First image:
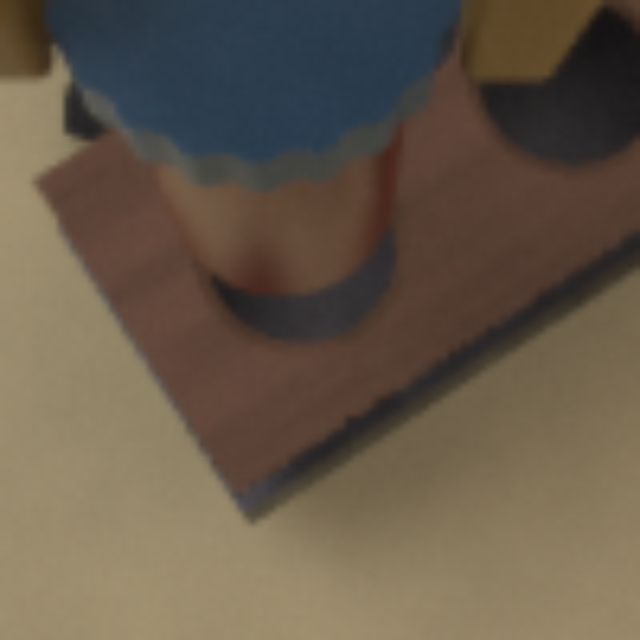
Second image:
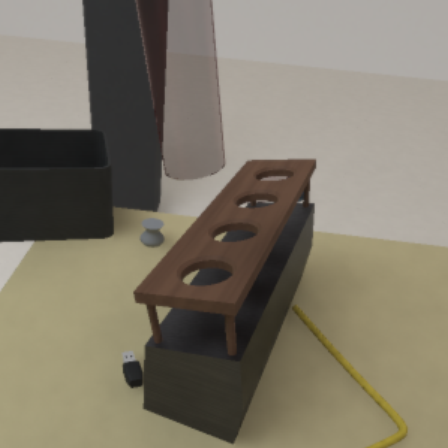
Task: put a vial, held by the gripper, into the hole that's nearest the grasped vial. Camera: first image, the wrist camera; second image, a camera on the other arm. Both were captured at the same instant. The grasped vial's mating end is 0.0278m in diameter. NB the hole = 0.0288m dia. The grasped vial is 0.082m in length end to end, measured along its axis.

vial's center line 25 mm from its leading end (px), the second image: (187, 108)
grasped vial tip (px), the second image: (195, 170)
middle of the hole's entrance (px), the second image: (206, 269)
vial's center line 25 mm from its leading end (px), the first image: (275, 133)
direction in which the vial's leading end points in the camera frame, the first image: [0.00, 0.22, 0.98]
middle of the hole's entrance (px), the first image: (301, 245)
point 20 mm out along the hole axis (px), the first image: (300, 217)
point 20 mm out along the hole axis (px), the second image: (202, 235)
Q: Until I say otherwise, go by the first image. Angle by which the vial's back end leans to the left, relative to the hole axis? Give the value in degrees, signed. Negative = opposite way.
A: +1
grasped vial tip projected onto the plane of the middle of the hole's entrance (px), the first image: (288, 265)
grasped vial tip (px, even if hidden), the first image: (282, 185)
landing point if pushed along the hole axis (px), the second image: (206, 272)
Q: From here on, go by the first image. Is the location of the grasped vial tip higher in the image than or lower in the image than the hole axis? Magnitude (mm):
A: lower, 3.0 mm
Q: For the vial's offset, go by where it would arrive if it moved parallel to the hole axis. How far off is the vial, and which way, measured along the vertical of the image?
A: 3.0 mm toward the bottom
